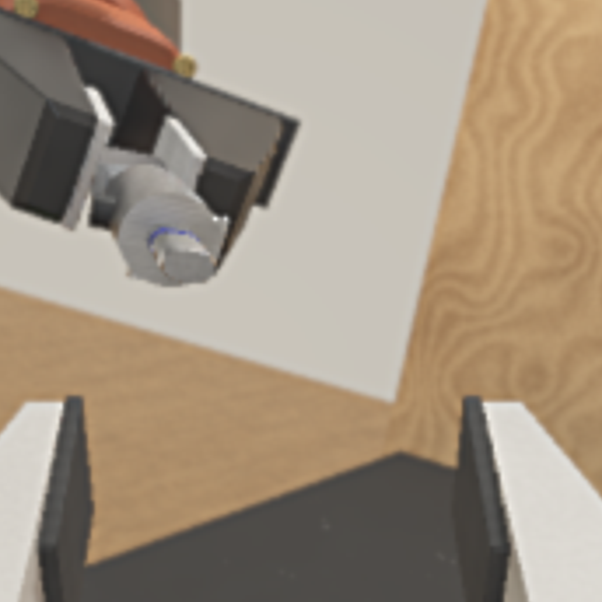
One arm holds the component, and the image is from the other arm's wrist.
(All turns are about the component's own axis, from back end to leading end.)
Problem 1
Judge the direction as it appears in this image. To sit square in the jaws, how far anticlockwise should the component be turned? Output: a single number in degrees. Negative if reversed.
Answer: -9
